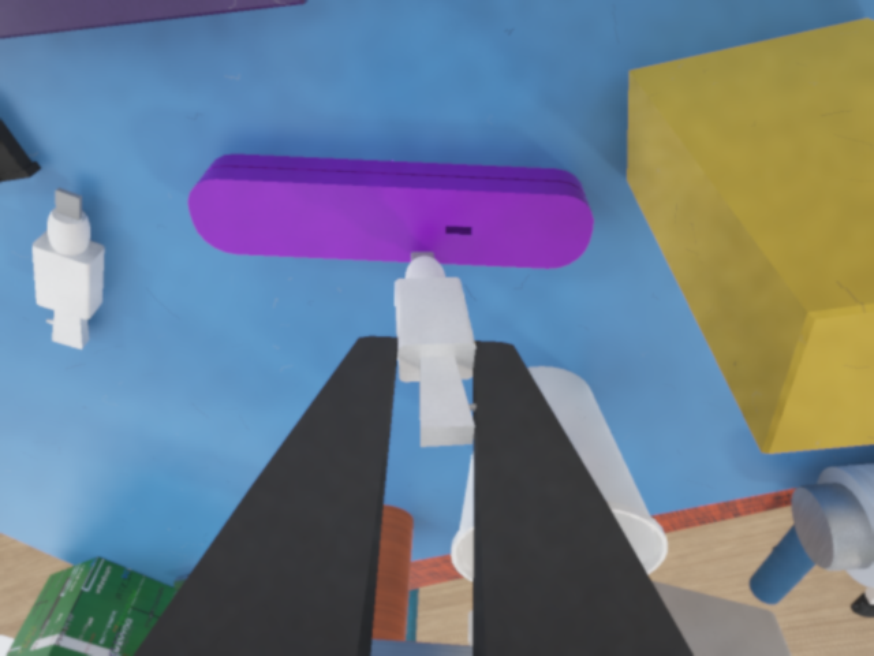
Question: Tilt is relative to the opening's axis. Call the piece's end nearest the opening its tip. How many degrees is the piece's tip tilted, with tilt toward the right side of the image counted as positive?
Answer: -7°

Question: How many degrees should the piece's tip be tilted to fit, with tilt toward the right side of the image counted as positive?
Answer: 7°

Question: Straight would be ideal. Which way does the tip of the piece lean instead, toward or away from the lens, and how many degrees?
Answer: Away from the lens, 5°

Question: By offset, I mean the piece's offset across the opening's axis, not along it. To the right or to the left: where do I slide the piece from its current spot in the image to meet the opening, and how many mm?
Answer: To the right, 8.7 mm

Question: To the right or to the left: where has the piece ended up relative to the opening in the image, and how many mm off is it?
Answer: To the left, 8.7 mm

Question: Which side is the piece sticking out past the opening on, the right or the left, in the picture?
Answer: left

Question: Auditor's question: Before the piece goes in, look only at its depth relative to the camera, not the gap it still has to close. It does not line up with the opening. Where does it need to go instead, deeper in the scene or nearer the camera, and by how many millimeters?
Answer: Nearer the camera, 7.0 mm

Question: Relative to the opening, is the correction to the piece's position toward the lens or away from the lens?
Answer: Toward the lens

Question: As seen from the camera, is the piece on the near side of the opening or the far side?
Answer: far
